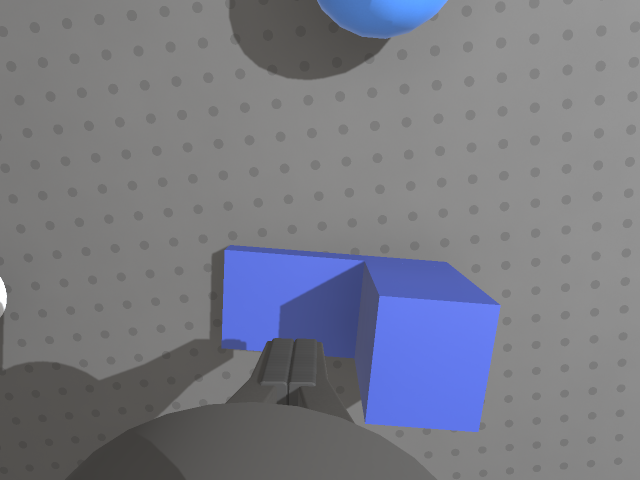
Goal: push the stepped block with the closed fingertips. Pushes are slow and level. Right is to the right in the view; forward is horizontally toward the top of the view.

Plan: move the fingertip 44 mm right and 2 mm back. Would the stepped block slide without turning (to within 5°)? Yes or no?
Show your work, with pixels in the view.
The push goes from (294, 352) to (394, 357).
In the view, it goes mostly right.
The center of mass is at (382, 323). Projected to the push's height, it's at (395, 357).
The push's line passes through the center of mass.
Pushing right, through the center of mass, slides it with almost no turn.
Answer: Yes

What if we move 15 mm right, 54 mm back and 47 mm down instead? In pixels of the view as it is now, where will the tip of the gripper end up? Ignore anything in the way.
(328, 400)

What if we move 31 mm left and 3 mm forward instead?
(223, 345)
